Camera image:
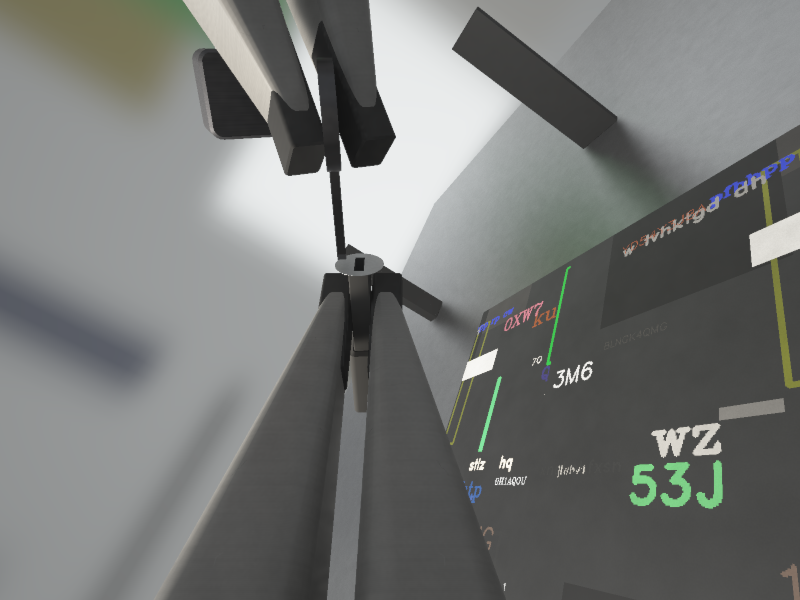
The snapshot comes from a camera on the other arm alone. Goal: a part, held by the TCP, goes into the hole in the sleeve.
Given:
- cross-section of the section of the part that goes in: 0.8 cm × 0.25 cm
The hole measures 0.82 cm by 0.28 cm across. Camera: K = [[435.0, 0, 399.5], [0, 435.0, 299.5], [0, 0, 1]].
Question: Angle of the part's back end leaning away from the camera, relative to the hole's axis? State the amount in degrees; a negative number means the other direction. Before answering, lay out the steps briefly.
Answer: Tip at (341, 257)
30 mm back along its center line: (332, 149)
If it were straight, that would be at (332, 149)
The difference has a component of 0.5 px nearer to the camera
At about 0.94 px/mm, that's 0.5 / 0.94 = 0.5 mm
Its back end leans asin(0.5 / 30) = 1° that way, so its tip points further from the camera
Final answer: -1

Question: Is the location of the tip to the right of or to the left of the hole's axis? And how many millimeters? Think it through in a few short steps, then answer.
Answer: Tip at (341, 257), hole at (359, 264)
Gap along the axis ≈ 1.5 mm
Pushed straight in, it lands at (342, 262)
Its miss has a component of 17.0 px to the left
Scale that way ≈ 3.52 px/mm
Offset = 17.0 / 3.52 = 4.8 mm
Final answer: Left, 4.8 mm

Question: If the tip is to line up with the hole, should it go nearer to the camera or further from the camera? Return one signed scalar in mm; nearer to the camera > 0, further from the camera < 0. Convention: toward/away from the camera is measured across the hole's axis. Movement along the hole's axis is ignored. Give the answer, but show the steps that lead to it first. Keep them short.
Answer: Tip at (341, 257), hole at (359, 264)
Gap along the axis ≈ 1.5 mm
Pushed straight in, it lands at (342, 262)
Its miss has a component of 3.0 px further from the camera
Scale that way ≈ 1.59 px/mm
Offset = 3.0 / 1.59 = 1.9 mm
Final answer: 1.9

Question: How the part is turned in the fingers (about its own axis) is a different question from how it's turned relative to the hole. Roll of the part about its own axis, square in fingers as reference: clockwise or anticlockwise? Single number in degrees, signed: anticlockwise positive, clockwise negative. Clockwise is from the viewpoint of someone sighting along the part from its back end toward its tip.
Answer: -21
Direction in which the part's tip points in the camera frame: [0.01, 0.84, 0.55]
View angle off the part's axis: 63°
